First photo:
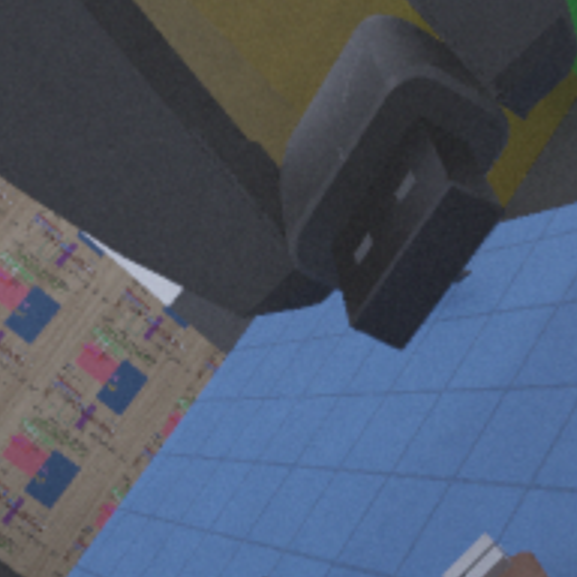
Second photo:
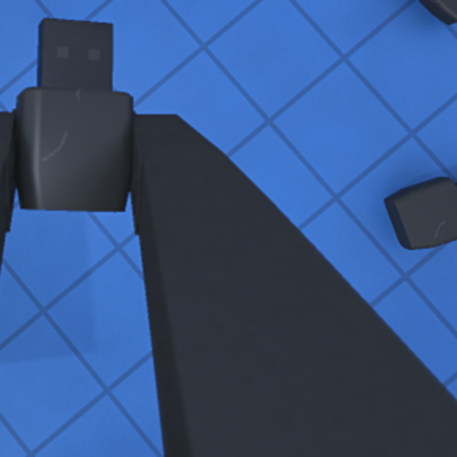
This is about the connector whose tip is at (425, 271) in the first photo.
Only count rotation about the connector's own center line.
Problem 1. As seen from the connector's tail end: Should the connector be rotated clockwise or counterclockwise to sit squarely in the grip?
Counterclockwise

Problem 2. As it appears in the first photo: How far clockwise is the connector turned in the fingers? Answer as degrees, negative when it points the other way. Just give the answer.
-14

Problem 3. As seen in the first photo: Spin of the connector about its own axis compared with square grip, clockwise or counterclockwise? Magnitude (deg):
Counterclockwise, 14°
